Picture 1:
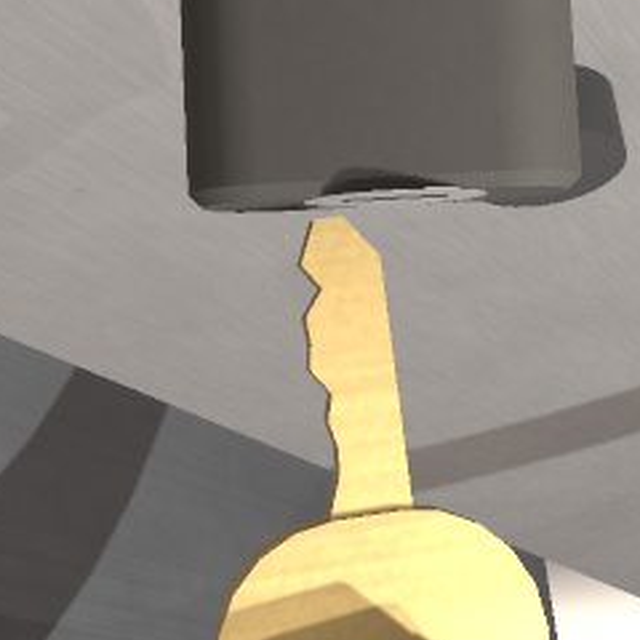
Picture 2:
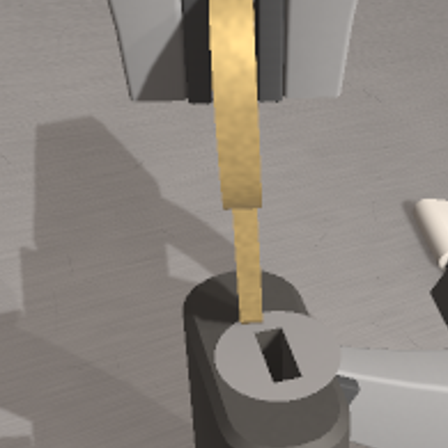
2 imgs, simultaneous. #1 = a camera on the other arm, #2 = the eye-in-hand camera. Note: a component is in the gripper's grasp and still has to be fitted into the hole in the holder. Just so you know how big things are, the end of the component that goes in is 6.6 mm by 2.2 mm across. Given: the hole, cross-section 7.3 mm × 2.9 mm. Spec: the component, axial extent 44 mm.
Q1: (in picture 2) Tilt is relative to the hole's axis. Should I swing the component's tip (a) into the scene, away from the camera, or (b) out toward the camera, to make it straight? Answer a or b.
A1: b

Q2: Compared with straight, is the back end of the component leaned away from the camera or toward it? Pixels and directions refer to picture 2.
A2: Toward the camera

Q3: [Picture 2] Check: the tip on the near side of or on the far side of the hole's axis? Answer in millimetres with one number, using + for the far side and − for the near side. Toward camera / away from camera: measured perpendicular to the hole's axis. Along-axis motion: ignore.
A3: +4

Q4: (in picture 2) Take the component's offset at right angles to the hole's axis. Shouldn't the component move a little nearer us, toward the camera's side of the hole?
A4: Yes

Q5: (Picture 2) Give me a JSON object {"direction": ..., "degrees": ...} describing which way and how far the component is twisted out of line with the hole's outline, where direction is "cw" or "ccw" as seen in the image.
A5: {"direction": "cw", "degrees": 13.7}

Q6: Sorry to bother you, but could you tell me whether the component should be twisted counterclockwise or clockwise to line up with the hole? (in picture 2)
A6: Counterclockwise

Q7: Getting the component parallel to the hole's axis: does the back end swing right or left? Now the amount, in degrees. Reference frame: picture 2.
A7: right, 0.8°

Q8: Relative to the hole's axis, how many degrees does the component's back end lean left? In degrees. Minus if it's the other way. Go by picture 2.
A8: +0.8

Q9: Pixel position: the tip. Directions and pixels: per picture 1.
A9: (325, 218)

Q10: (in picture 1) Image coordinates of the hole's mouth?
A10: (394, 197)

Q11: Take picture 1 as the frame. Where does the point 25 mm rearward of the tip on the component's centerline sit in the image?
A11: (371, 577)

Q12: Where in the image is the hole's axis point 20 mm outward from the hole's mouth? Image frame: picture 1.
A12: (410, 491)

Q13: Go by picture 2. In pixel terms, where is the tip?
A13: (251, 316)

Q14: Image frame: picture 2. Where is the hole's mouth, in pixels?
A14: (277, 354)

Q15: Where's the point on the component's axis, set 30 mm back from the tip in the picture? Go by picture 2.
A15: (237, 78)

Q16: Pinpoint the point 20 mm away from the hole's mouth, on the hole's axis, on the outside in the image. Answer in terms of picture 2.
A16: (274, 195)

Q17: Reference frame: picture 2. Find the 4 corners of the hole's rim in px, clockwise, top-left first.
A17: (254, 333), (281, 327), (302, 377), (273, 383)

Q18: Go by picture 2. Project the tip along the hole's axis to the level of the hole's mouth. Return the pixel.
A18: (252, 324)

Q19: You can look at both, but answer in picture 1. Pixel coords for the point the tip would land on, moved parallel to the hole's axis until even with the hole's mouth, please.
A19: (324, 203)
